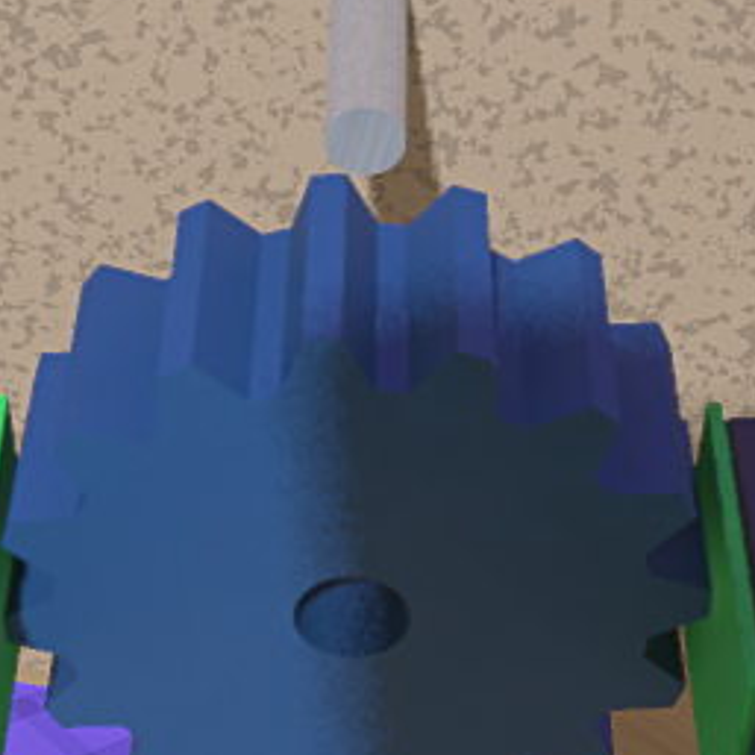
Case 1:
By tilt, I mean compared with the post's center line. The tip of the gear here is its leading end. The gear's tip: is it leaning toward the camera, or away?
away

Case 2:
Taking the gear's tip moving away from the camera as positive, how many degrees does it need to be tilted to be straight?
-2°
